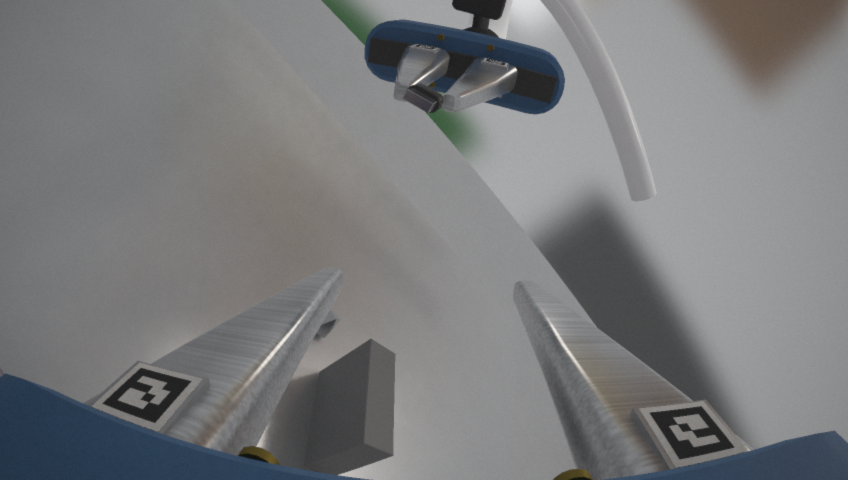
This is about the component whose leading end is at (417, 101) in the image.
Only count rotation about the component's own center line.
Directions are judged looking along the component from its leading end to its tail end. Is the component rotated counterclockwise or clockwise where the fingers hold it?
Clockwise
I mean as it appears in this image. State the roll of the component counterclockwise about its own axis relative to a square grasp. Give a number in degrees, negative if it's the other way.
-18.1
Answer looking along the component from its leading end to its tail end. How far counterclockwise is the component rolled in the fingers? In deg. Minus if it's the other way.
-18.1
